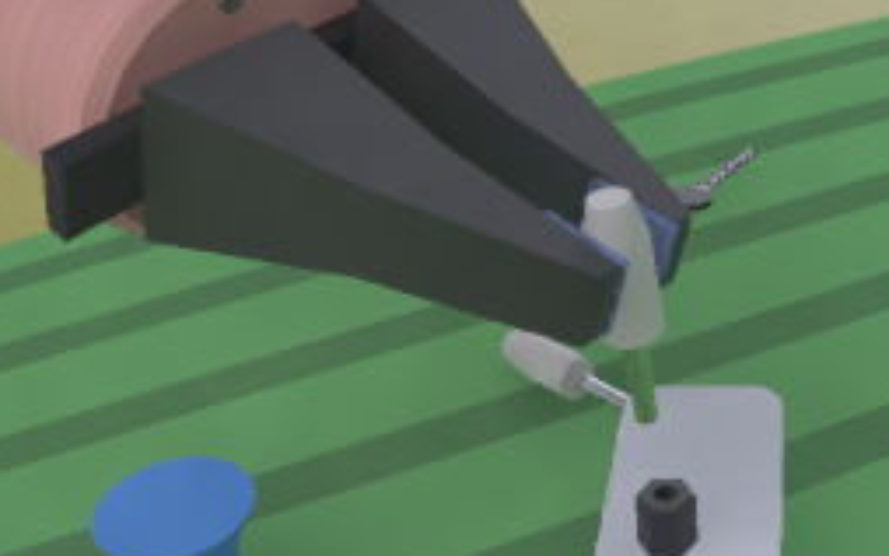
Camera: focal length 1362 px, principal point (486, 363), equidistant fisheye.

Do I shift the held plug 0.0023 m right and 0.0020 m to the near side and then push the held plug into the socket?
Not yet. Swing the held plug's top 5 degrees right and 3 degrees to the far side, pivoting on its tip. Then make that move, and guide it straight in.
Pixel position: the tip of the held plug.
(647, 419)
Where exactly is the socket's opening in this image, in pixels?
(665, 493)
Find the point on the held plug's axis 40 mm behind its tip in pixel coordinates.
(610, 208)
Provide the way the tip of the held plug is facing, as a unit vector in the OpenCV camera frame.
[0.20, 0.81, 0.55]
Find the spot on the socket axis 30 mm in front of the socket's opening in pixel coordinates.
(657, 343)
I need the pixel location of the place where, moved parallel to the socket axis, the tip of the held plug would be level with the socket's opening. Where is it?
(651, 487)
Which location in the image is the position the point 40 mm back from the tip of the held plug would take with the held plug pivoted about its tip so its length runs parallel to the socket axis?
(633, 200)
